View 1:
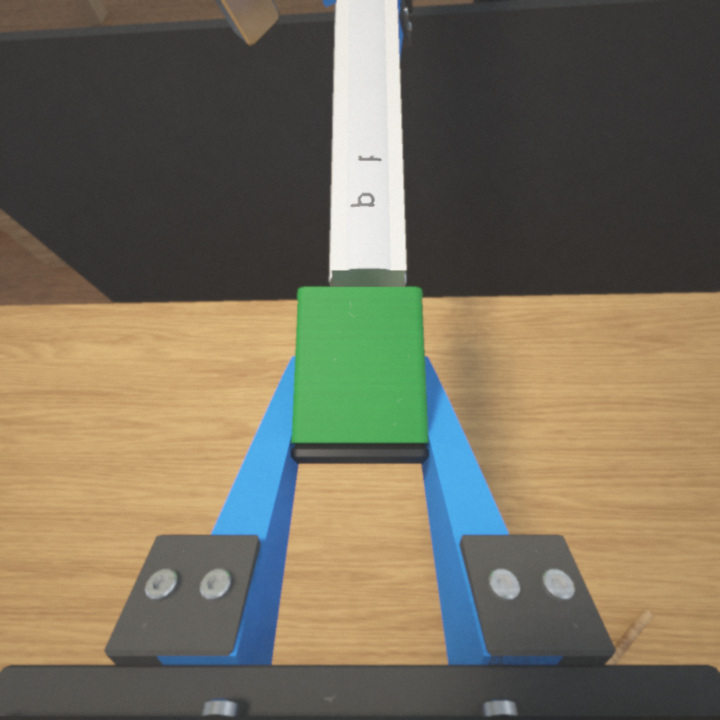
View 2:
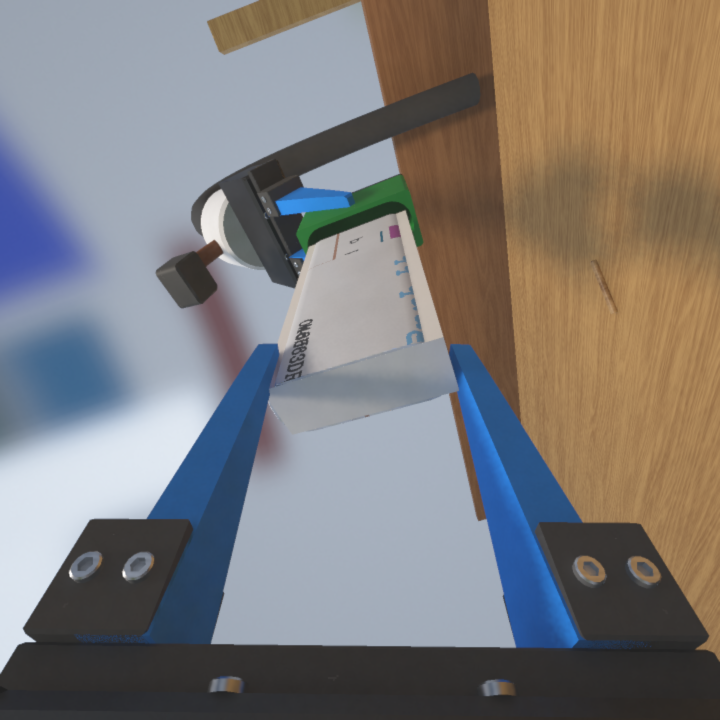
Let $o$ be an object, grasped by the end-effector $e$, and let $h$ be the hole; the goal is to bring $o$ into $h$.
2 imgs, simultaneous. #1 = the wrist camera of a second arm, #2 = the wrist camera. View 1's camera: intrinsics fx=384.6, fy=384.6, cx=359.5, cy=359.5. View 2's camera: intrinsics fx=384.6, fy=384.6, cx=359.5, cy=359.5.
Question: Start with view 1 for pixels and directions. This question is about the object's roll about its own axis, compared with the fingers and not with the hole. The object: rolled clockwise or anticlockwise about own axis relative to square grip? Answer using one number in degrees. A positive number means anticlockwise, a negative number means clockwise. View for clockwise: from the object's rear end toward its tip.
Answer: 20.6
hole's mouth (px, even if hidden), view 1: [359, 330]
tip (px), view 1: [366, 308]
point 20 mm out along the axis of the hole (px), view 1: [359, 277]
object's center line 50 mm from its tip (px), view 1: [365, 185]
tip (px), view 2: [361, 246]
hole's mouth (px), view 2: [360, 238]
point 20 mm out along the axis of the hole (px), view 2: [359, 251]
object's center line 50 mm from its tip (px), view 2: [360, 285]
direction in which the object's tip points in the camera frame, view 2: [0.01, -0.59, 0.80]
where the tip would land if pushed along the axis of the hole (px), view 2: [361, 241]
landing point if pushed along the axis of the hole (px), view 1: [366, 330]
